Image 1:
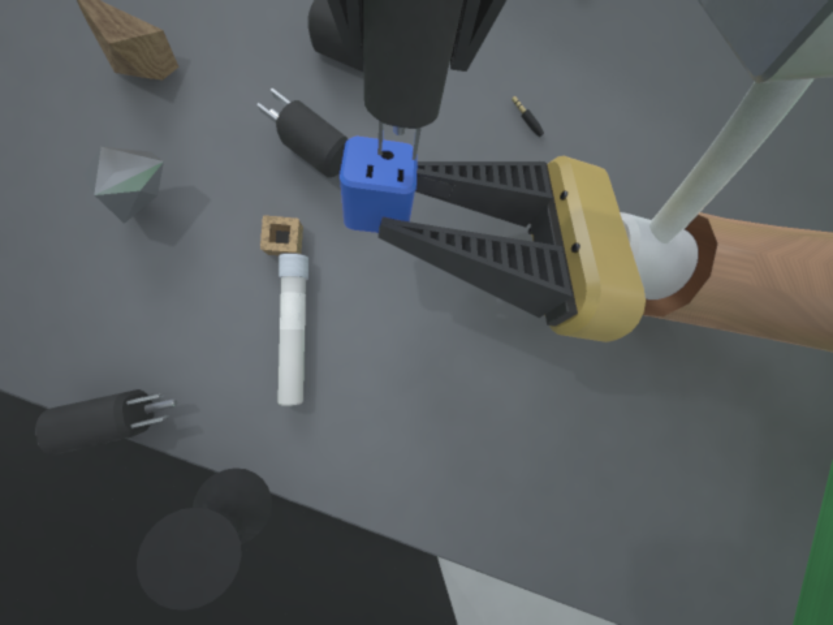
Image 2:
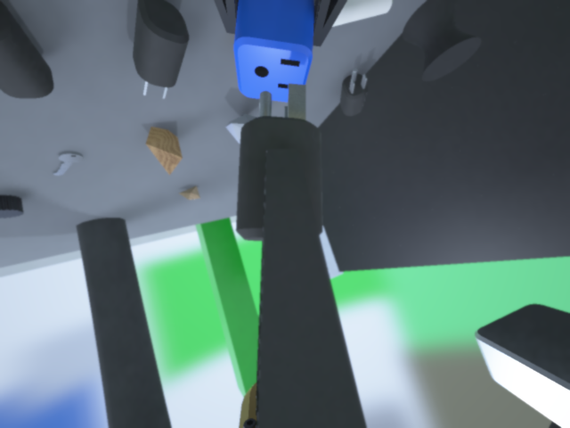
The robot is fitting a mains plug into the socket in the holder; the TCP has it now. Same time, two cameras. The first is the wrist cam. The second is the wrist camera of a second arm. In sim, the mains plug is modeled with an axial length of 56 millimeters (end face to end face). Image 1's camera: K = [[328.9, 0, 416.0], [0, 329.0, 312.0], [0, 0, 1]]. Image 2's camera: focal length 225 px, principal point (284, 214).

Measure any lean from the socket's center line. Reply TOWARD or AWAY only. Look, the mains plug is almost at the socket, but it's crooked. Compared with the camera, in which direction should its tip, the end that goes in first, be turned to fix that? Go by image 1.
TOWARD
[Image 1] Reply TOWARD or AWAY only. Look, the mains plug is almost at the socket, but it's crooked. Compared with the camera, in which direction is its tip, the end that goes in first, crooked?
AWAY
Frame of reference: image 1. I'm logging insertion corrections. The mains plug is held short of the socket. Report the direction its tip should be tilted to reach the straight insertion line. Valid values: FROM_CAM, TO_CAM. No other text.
TO_CAM
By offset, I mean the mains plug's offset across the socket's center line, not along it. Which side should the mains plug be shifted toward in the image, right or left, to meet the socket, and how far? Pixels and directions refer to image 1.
Left, 4 mm
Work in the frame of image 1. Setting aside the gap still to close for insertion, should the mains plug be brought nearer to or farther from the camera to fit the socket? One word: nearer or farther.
farther
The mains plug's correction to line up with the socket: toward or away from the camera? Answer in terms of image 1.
Away
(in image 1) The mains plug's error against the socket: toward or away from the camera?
Toward
